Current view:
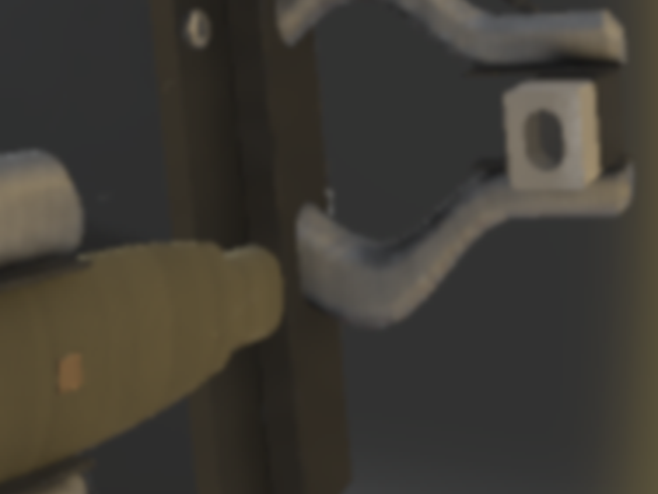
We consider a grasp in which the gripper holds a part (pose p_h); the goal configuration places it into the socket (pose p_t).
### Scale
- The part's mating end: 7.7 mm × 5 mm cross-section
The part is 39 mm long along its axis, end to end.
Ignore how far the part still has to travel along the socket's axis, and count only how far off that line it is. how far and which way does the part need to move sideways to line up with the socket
6 mm right

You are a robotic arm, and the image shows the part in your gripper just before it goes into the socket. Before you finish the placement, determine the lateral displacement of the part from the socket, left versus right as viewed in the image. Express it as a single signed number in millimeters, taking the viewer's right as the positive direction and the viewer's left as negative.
-6 mm

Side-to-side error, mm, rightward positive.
-6 mm

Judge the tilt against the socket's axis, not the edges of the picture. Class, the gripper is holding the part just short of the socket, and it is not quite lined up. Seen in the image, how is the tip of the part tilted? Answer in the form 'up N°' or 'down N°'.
down 5°

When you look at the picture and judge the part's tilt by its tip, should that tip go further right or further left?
The tip should go further left.

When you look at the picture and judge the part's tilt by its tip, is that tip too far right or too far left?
The tip is too far right.
